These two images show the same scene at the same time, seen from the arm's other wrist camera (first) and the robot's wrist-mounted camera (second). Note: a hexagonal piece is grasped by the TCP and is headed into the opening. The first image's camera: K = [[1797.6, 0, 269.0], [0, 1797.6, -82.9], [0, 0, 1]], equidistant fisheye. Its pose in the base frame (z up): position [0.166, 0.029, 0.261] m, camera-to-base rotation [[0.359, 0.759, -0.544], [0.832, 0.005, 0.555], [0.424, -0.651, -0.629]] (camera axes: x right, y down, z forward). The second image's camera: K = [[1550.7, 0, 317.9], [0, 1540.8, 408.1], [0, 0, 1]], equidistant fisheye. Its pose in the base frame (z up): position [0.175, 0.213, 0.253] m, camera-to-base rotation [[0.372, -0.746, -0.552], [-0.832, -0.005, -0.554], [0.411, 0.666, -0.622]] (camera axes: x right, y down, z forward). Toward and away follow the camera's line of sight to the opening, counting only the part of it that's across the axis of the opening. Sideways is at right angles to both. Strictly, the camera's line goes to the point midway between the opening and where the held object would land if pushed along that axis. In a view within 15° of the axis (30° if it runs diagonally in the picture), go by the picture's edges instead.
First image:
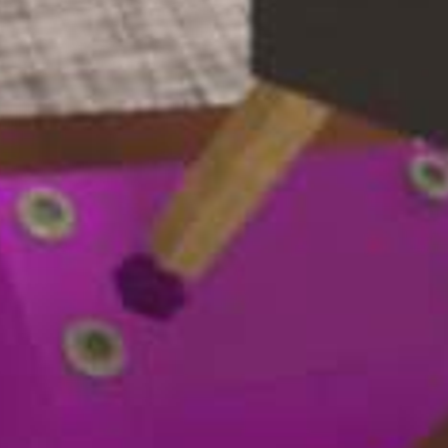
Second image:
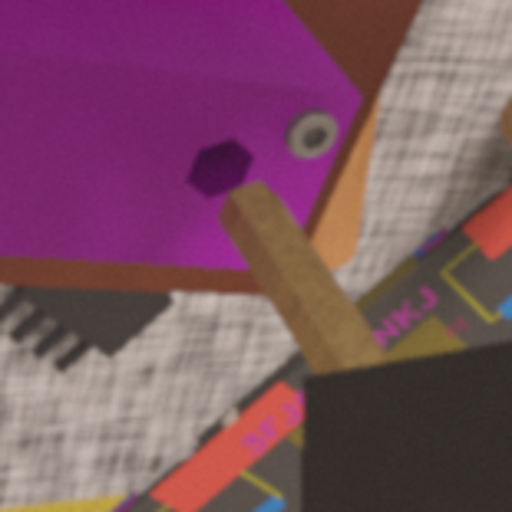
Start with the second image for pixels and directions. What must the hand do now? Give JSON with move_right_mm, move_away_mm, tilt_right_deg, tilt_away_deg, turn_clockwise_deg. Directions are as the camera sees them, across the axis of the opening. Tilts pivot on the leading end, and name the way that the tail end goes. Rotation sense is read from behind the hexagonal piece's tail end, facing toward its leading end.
{"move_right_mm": -0.2, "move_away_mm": 0.2, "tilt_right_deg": 0, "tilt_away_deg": 0, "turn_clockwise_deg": 0}
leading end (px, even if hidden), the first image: [180, 249]
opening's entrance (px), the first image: [149, 286]
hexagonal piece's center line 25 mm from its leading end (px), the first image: [287, 105]
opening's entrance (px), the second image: [220, 168]
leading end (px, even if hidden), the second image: [246, 204]
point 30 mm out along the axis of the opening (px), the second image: [324, 325]
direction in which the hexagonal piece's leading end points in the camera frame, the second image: [-0.41, -0.67, 0.62]
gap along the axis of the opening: 8.0 mm
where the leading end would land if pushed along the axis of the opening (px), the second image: [221, 166]
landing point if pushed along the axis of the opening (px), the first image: [150, 289]
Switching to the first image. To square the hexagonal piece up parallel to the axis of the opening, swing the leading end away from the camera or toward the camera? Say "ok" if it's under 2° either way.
ok
